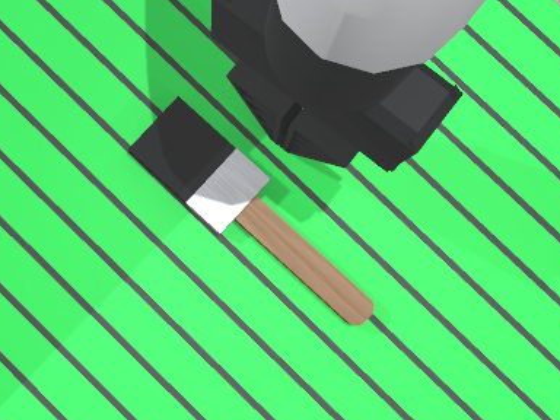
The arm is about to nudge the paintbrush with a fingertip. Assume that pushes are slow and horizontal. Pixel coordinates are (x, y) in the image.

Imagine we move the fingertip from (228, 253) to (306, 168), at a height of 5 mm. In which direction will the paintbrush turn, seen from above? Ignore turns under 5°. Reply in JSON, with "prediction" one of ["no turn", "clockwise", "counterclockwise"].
{"prediction": "counterclockwise"}
